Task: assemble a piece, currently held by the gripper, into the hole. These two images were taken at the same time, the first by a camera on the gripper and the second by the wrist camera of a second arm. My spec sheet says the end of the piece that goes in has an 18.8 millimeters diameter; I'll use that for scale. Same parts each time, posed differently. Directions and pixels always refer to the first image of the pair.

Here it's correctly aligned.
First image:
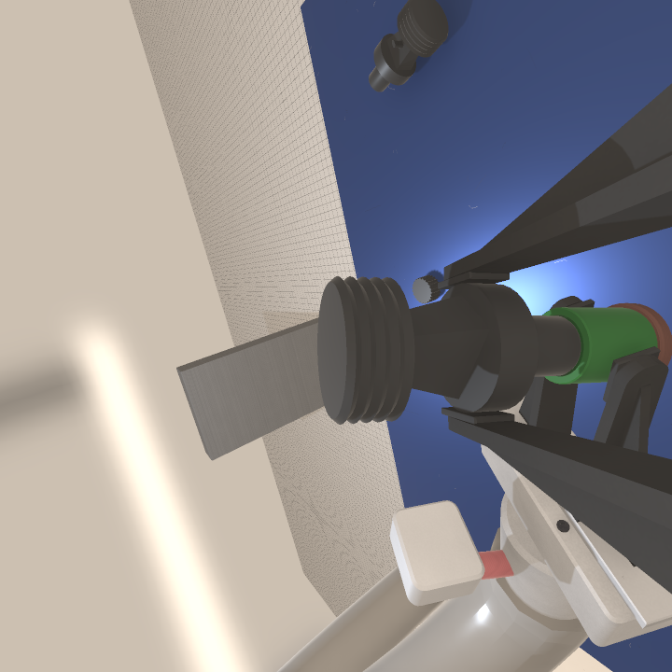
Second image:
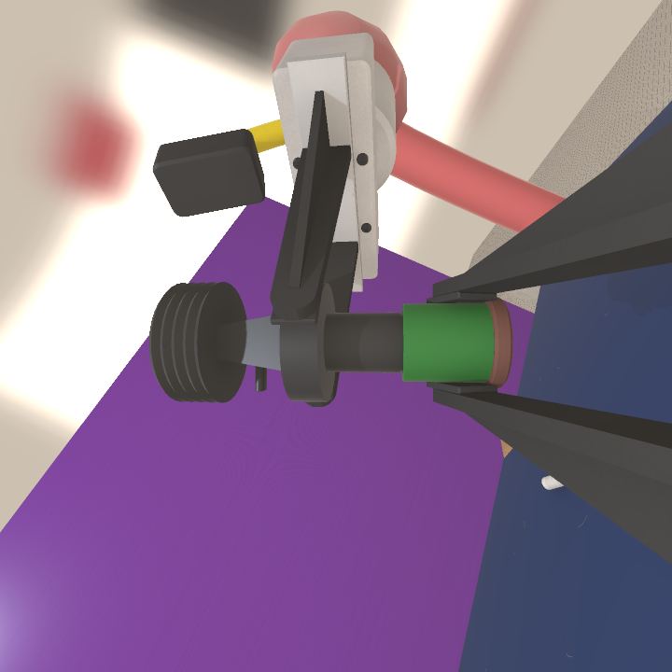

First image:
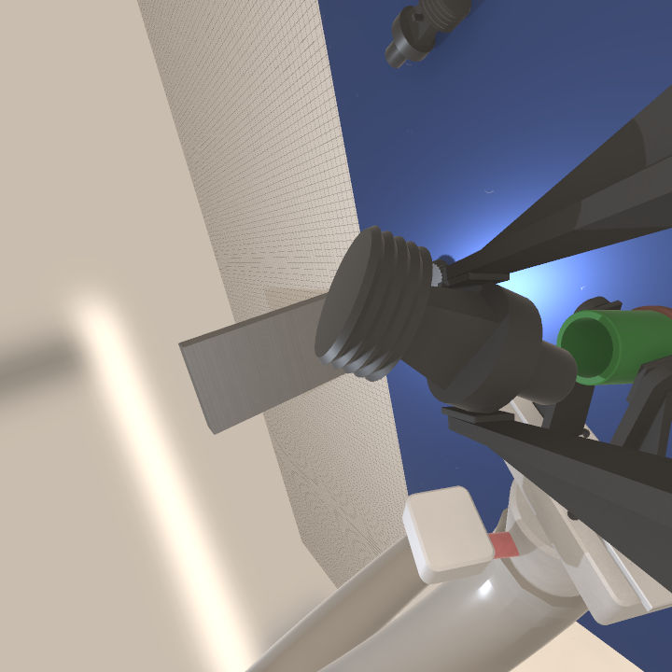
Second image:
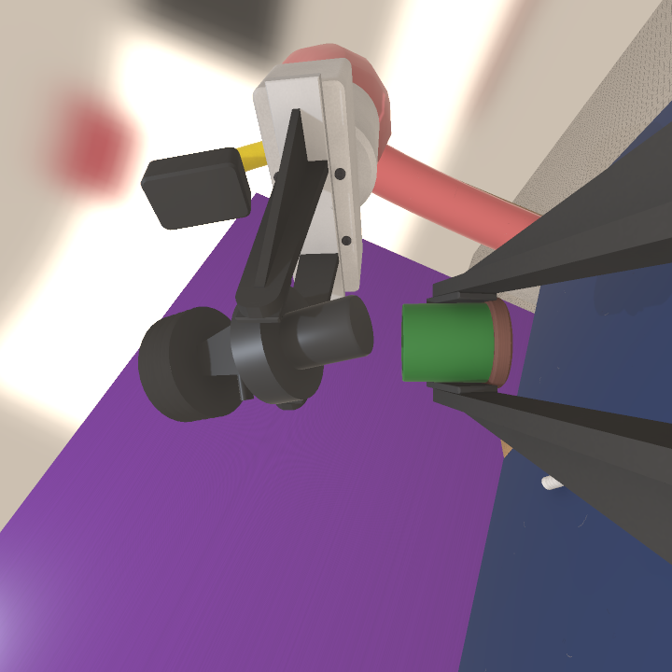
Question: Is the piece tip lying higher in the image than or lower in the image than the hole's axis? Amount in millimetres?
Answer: 9 mm lower
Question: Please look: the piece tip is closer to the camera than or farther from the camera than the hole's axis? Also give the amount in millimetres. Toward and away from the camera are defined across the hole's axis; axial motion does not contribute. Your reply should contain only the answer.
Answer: 2 mm farther
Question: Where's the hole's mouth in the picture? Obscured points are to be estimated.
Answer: (585, 347)

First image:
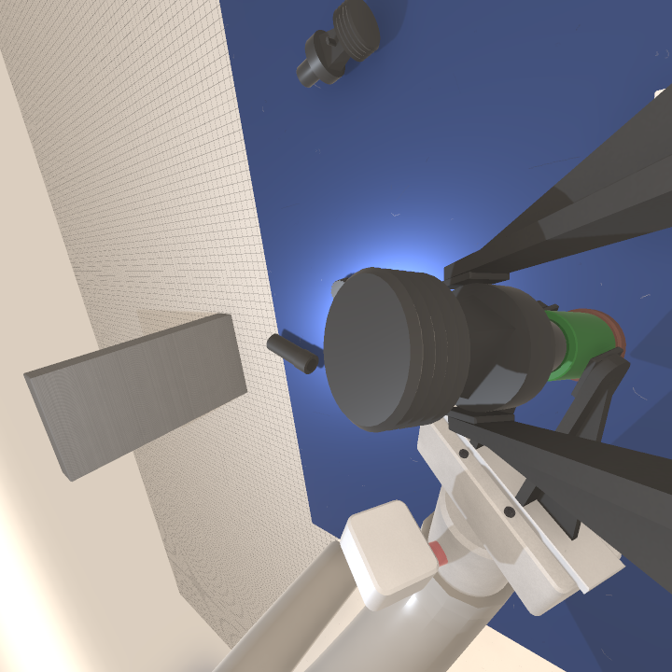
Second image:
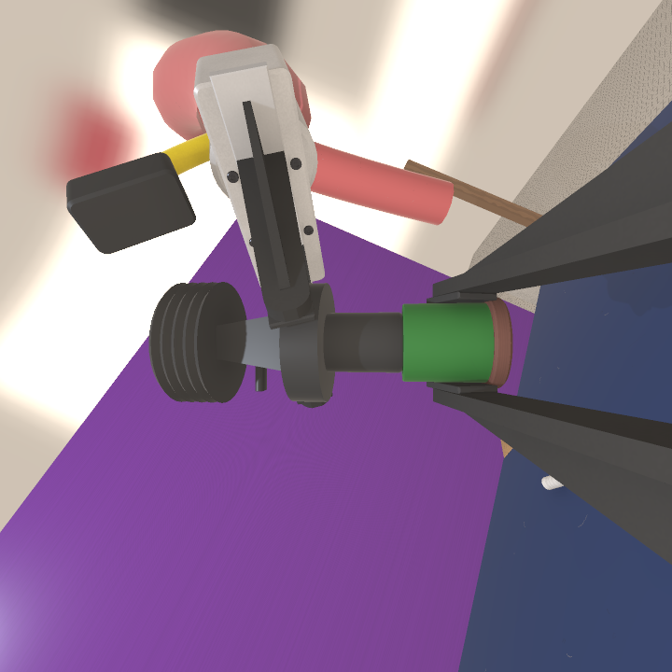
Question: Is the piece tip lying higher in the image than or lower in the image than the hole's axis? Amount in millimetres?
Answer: 0 mm
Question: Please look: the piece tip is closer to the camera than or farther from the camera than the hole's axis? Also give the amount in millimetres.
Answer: 0 mm
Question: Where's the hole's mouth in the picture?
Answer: (539, 345)

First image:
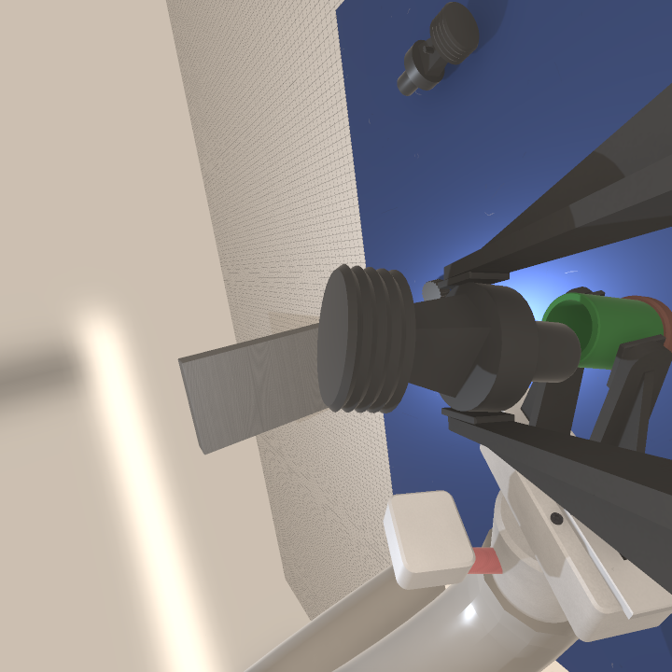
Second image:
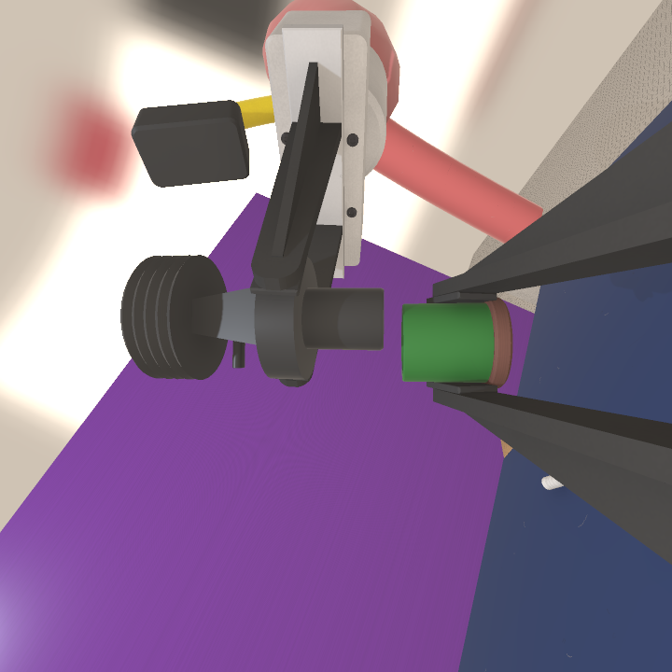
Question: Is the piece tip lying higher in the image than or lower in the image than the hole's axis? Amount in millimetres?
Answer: 8 mm lower
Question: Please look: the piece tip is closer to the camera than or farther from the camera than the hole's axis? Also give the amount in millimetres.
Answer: 3 mm closer
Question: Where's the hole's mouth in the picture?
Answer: (566, 329)

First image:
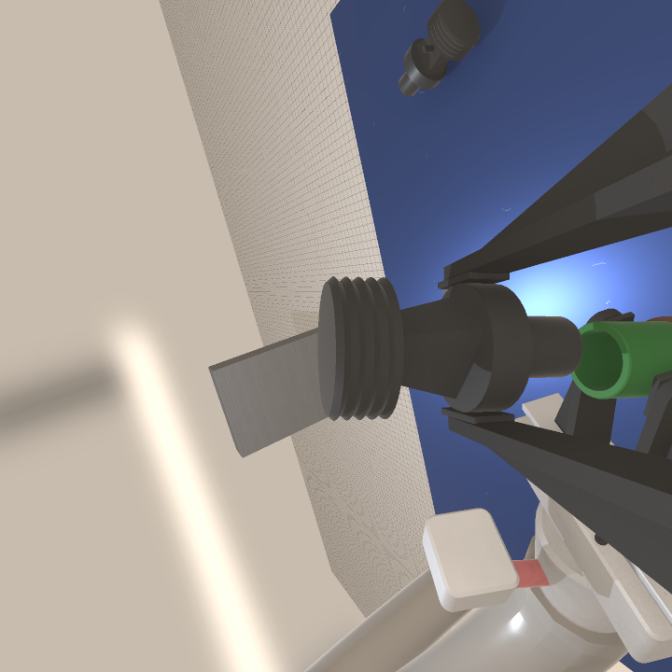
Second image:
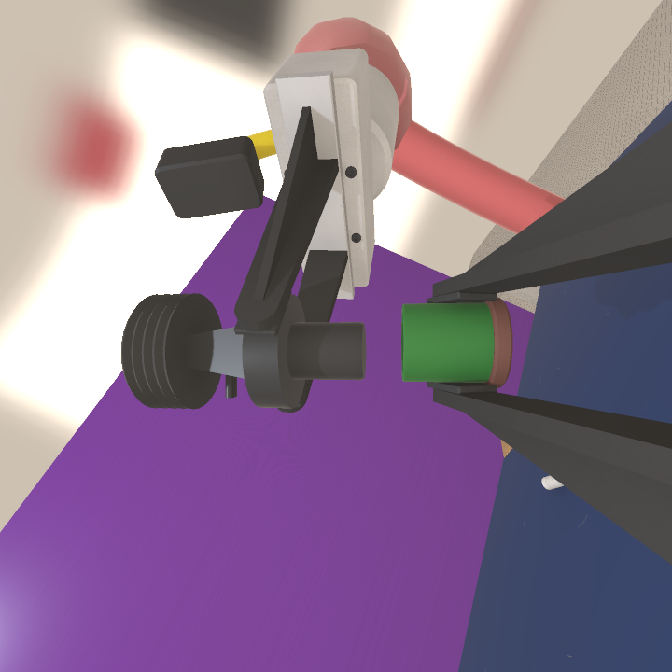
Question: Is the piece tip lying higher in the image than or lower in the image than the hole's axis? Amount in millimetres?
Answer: 4 mm higher
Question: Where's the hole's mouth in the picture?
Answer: (595, 360)
